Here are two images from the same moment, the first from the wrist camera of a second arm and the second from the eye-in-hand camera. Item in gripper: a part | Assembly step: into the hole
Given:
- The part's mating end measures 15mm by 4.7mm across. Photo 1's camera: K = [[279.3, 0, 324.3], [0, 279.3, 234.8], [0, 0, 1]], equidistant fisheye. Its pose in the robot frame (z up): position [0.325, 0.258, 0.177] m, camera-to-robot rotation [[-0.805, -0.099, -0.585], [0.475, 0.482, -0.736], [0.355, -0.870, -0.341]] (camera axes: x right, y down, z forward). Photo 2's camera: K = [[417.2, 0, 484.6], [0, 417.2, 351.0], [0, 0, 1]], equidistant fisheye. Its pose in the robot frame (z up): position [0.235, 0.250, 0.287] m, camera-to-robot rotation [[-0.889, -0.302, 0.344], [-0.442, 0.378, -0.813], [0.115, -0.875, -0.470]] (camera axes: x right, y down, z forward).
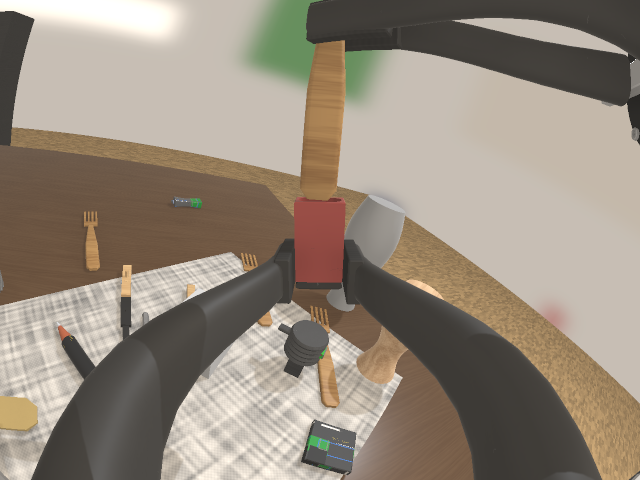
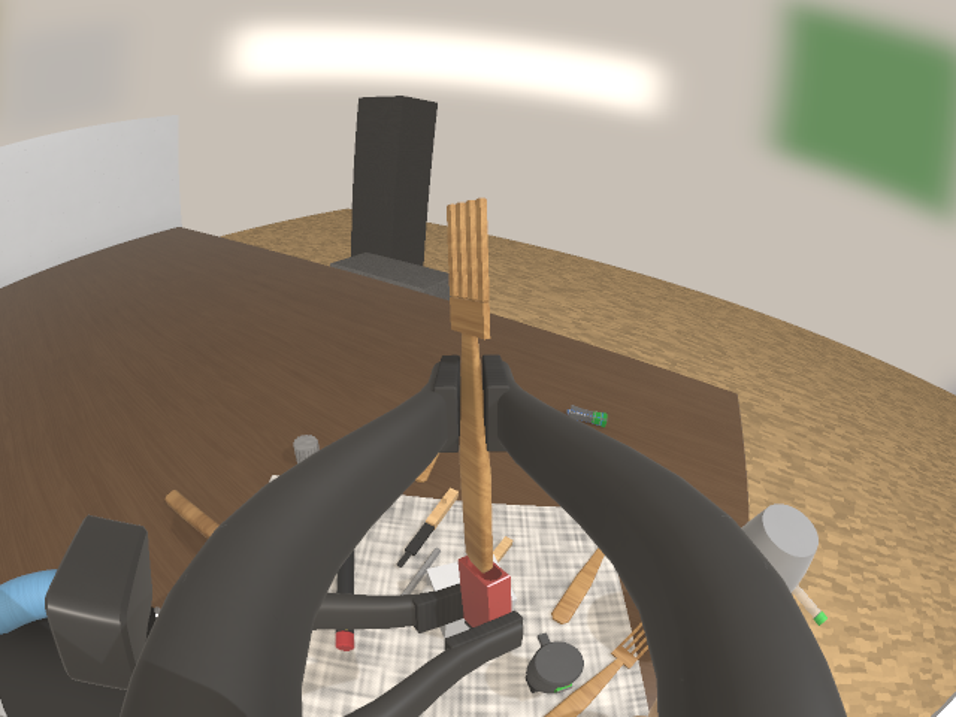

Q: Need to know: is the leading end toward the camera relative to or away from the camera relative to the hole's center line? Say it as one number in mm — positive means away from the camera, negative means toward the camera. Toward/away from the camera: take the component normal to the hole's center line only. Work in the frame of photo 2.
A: 0.4
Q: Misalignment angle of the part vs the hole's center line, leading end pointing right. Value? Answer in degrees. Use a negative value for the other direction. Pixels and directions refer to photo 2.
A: -0.9
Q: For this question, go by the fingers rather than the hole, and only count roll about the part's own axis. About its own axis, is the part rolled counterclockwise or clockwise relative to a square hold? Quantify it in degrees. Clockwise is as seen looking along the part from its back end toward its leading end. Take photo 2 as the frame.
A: counterclockwise, 31.5°
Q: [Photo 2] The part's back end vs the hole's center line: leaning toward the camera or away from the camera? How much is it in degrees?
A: toward, 3.6°
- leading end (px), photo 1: (317, 199)
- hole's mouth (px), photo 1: (319, 199)
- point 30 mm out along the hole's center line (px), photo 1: (321, 126)
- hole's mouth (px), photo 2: (483, 567)
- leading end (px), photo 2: (479, 565)
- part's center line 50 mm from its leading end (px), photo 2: (474, 452)
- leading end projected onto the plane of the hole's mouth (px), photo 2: (479, 566)
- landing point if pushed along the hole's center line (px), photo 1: (317, 200)
